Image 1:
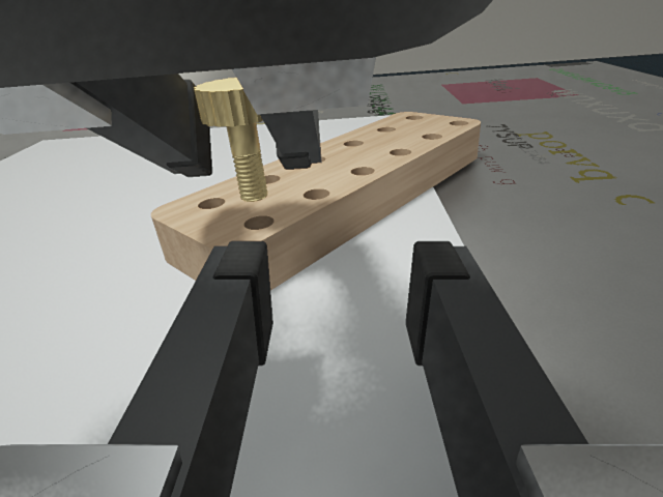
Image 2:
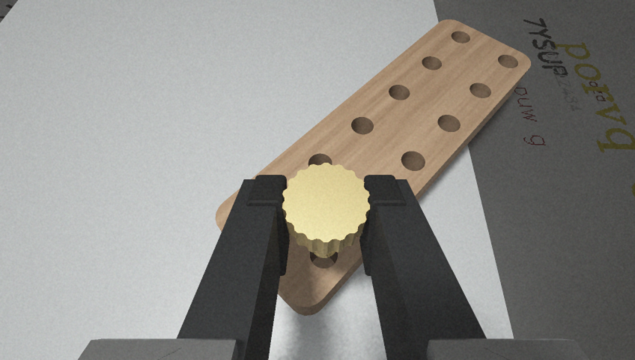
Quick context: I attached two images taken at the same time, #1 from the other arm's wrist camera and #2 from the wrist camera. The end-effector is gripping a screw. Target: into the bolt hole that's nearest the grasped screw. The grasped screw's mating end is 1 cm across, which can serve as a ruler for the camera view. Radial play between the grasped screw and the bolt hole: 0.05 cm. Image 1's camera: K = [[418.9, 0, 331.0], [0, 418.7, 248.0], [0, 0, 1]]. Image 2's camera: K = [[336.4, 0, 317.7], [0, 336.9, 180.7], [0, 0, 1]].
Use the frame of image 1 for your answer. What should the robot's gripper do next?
It's lined up and straight, so slide it straight in.
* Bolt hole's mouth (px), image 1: (259, 222)
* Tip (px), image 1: (254, 196)
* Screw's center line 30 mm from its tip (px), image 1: (238, 108)
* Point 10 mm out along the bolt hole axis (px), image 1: (254, 197)
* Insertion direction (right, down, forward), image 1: [0.07, 0.86, 0.51]
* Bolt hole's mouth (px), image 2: (323, 254)
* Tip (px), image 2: (324, 245)
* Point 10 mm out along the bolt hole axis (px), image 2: (324, 246)
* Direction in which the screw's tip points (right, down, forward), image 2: [0.00, 0.50, 0.87]
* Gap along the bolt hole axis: 10.2 mm
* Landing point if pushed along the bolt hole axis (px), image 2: (323, 254)
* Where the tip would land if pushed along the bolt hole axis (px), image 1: (259, 222)
